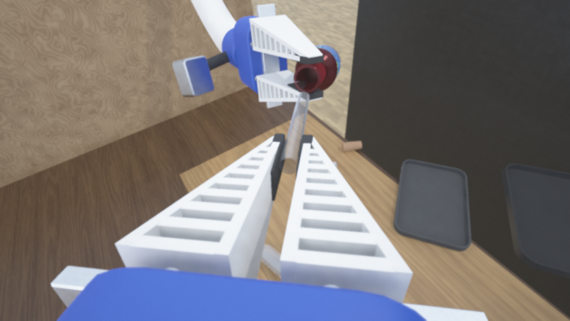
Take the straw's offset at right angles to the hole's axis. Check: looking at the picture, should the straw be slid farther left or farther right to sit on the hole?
Farther right
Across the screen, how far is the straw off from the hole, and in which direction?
1.7 mm to the left
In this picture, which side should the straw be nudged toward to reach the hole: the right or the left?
It should be nudged toward the right.
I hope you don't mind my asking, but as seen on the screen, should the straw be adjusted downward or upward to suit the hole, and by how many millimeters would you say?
Upward, 13.8 mm
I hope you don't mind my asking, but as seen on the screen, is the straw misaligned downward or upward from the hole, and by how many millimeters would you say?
Downward, 13.8 mm
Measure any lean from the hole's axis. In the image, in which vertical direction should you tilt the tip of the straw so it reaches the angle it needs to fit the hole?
Down
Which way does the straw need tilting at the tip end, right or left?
Right
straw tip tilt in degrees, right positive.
-7.3
